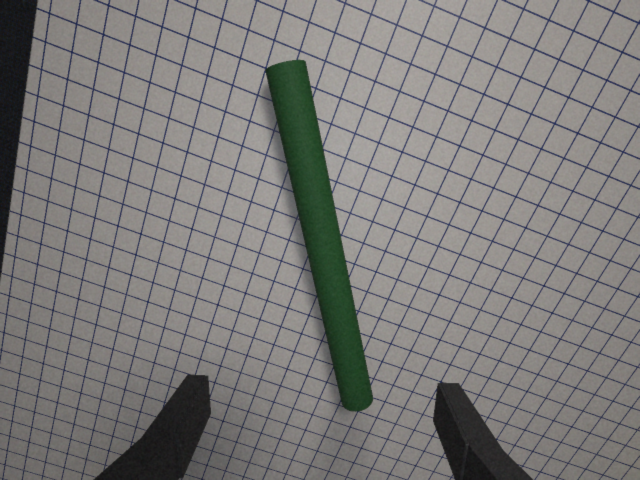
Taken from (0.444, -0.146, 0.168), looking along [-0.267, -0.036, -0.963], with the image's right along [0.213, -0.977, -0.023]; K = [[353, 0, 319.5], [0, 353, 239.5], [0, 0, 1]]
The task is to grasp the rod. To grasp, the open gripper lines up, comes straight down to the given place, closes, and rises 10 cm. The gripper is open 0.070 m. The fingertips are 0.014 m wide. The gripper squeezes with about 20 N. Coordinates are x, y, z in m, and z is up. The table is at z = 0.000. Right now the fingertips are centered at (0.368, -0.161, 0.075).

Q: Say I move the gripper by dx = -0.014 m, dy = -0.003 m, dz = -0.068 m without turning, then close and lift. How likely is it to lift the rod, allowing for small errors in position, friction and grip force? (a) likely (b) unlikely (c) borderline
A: a

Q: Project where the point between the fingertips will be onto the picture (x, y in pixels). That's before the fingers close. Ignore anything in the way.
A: (323, 328)

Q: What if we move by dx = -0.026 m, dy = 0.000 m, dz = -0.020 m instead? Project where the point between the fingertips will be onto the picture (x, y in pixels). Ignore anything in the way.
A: (308, 416)

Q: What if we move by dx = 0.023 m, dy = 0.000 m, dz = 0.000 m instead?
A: (338, 333)
